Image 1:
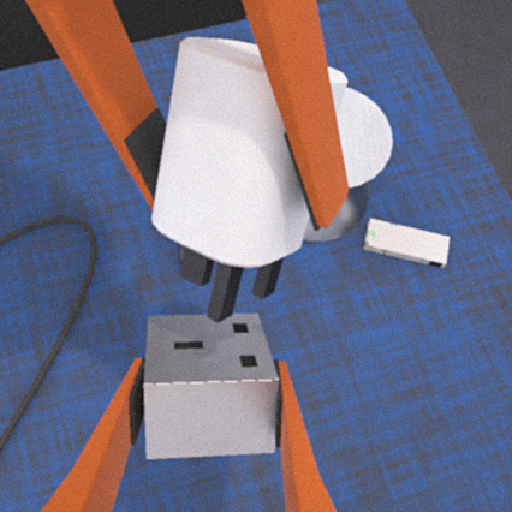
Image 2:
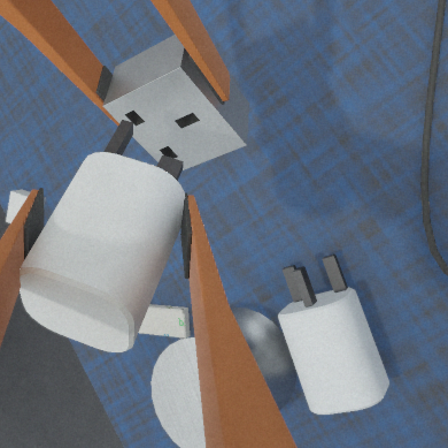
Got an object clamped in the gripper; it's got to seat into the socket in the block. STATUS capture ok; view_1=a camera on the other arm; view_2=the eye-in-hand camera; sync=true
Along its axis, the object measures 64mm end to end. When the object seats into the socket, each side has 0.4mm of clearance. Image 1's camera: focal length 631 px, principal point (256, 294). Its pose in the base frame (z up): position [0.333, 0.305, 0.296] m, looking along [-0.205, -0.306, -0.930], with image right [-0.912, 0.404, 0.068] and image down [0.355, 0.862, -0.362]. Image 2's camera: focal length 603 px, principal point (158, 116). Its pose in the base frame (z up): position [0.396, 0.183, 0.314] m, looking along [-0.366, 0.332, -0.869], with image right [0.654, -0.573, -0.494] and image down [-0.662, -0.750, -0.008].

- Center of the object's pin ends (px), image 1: (214, 291)
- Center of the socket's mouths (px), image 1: (213, 344)
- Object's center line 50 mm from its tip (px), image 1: (253, 116)
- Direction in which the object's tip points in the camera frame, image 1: [-0.22, 0.87, 0.45]
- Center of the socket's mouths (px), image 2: (171, 127)
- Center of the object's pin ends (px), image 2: (153, 155)
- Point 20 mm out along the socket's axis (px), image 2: (163, 165)
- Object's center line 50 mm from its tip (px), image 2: (94, 272)
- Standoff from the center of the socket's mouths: 20 mm
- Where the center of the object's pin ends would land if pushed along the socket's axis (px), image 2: (161, 116)
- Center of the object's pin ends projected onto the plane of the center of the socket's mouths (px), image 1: (214, 355)
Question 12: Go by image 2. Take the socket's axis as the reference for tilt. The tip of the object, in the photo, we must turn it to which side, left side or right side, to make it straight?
left
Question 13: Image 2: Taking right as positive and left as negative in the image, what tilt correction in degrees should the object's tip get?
-11°
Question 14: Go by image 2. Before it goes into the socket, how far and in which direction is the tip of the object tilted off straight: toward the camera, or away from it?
3° toward the camera
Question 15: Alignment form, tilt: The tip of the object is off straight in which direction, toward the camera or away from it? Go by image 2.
The tip is off straight by 3° toward the camera.
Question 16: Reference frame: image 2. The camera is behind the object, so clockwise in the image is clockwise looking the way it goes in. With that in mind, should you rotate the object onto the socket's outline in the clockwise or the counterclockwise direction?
Rotate it in the counterclockwise direction.
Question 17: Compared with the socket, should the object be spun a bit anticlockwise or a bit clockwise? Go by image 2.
anticlockwise
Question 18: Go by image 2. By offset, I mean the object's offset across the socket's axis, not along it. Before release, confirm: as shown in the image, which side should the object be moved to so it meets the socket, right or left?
Right
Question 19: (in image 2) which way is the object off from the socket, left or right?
left
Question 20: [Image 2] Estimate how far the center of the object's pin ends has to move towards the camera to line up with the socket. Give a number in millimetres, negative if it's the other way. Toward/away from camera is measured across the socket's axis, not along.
-5
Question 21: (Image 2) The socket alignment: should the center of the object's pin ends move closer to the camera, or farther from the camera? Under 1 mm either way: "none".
Farther
